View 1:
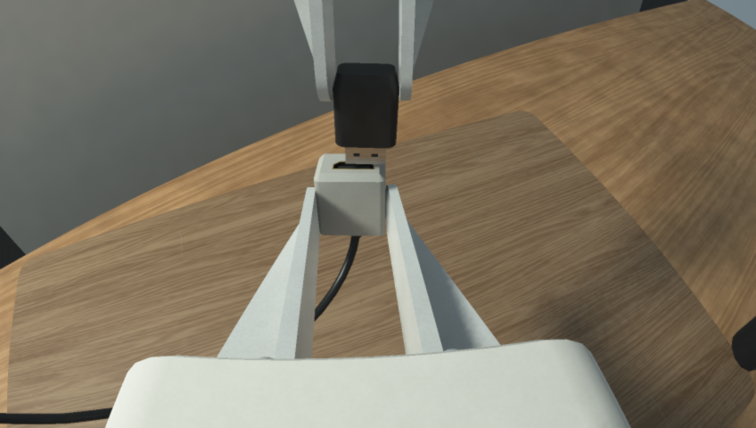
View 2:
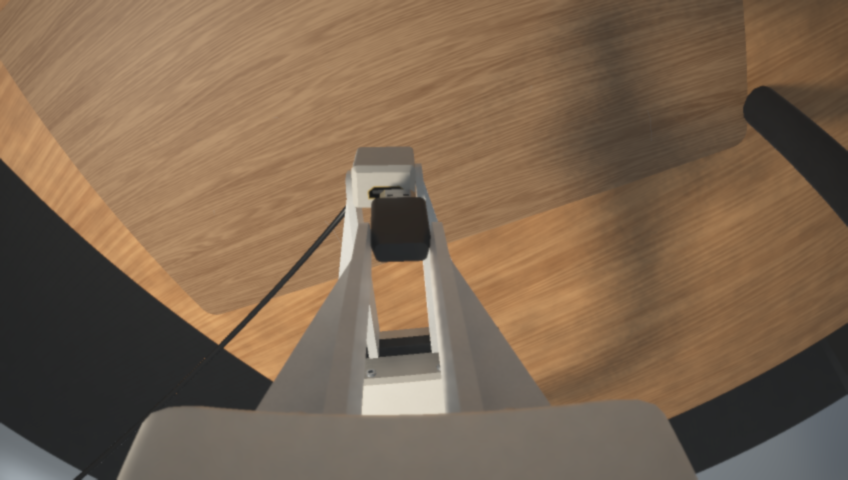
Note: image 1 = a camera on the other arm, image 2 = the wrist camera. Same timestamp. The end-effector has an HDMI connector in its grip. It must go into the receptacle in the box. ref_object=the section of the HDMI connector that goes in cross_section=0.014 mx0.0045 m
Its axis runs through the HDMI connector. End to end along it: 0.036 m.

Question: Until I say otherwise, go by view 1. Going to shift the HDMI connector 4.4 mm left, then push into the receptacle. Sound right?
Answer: No. Swing the HDMI connector's tail end 9° to the far side, pivoting on its tip. Then make that move, and slide it straight in.

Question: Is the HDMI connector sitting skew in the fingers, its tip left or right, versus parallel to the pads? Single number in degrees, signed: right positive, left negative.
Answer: -2
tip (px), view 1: (365, 160)
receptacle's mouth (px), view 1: (353, 165)
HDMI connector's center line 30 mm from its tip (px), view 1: (366, 86)
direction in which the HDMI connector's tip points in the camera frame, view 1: [-0.01, 0.71, 0.71]
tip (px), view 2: (397, 194)
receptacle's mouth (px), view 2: (386, 192)
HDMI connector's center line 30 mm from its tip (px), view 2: (400, 241)
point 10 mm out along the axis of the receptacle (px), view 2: (386, 202)
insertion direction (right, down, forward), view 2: [-0.04, -0.45, 0.89]
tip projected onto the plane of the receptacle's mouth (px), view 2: (397, 192)
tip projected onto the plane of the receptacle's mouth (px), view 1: (365, 165)
